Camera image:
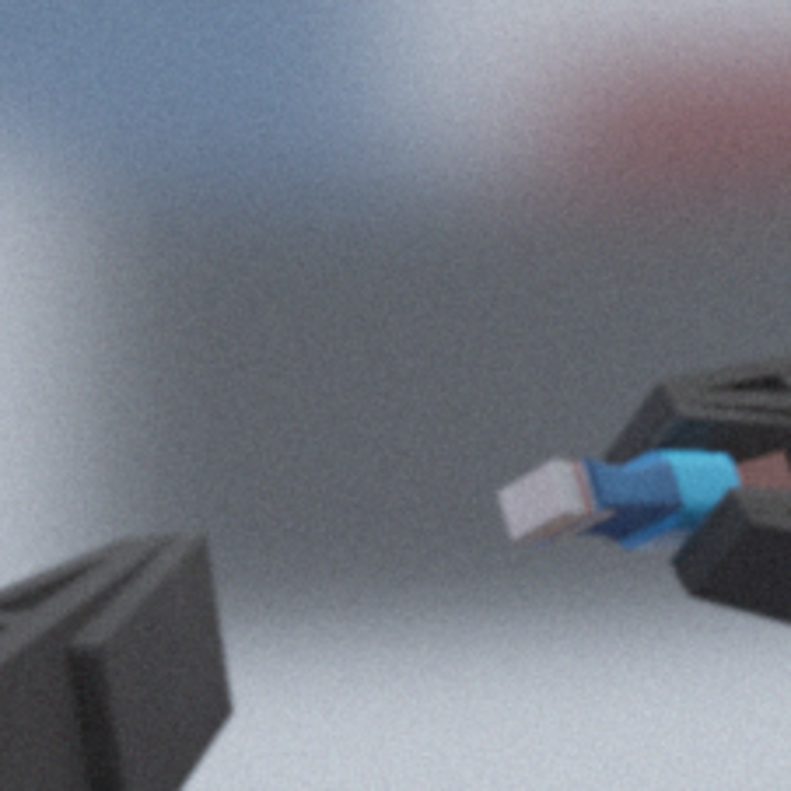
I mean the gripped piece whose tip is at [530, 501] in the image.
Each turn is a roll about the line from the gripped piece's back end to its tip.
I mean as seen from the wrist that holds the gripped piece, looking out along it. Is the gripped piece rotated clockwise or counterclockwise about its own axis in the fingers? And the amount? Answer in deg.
counterclockwise, 21.1°
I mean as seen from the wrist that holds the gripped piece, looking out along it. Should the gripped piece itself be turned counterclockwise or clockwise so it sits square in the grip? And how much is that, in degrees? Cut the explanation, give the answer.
clockwise, 21.1°
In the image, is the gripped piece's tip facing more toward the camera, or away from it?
toward
